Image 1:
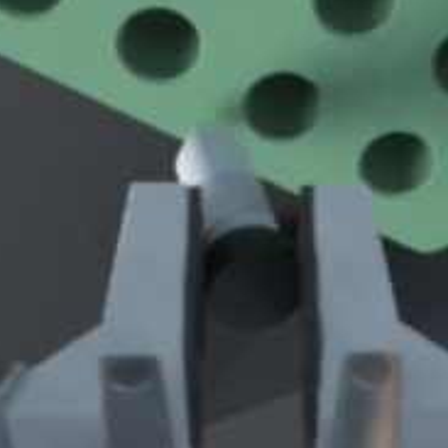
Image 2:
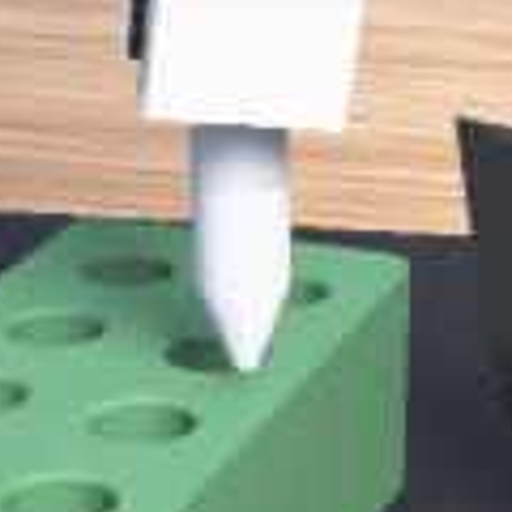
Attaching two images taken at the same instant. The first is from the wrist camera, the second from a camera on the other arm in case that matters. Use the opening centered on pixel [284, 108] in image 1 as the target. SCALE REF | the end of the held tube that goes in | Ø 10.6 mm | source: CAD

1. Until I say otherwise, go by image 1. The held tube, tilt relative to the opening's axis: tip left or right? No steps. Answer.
Left
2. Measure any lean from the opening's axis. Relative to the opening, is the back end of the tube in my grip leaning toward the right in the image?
Yes
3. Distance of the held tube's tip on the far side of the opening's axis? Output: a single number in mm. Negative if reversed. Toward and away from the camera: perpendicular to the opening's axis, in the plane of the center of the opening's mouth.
2.2
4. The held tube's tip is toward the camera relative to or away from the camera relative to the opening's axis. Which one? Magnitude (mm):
Away, 2.2 mm
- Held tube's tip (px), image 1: (202, 128)
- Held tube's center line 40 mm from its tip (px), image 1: (255, 287)
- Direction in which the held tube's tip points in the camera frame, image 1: [-0.29, -0.63, 0.72]
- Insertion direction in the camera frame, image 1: [-0.10, -0.64, 0.76]
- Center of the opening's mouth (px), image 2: (215, 350)
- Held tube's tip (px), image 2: (245, 367)
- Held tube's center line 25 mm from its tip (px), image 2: (238, 143)
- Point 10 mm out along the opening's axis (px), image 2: (214, 270)
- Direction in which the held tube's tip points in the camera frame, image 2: [0.05, 0.95, 0.29]
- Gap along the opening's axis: 3.0 mm
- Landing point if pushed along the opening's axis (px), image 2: (245, 392)
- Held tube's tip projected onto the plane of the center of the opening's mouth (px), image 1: (202, 118)
